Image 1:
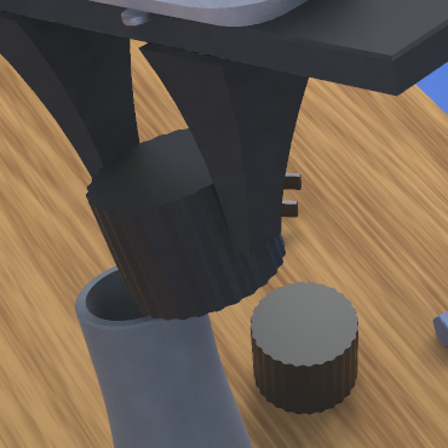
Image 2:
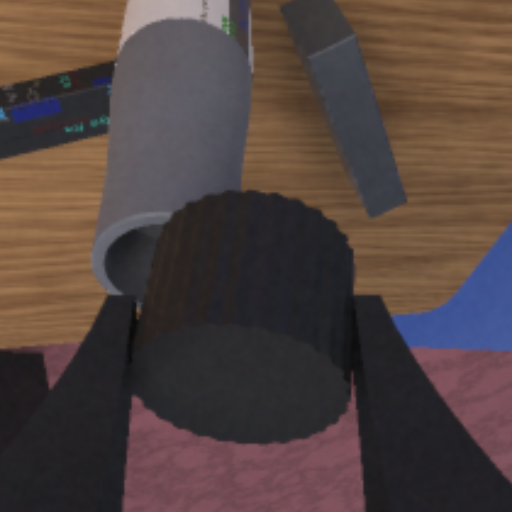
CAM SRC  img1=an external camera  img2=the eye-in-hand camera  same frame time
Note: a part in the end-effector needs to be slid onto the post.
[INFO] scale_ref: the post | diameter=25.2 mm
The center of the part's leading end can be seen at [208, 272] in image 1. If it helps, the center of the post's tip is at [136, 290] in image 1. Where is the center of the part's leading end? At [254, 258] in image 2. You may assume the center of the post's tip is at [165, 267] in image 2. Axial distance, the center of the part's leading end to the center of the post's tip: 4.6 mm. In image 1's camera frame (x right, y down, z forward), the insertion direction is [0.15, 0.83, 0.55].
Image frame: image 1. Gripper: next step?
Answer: Tilt the part's rear end 6.5° right and 3.1° toward the camera, pivoting on its leading end. Move the part 14.5 mm left and 8.0 mm away from the camera. Then slide it straight on.
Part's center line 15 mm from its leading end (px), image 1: [182, 206]
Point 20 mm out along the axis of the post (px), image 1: [111, 204]
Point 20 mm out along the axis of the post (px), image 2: [156, 365]
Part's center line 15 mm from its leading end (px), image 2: [244, 337]
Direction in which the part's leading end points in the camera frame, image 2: [0.11, -0.72, 0.69]
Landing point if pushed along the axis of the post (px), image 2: [254, 238]
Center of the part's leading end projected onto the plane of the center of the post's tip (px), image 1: [213, 291]
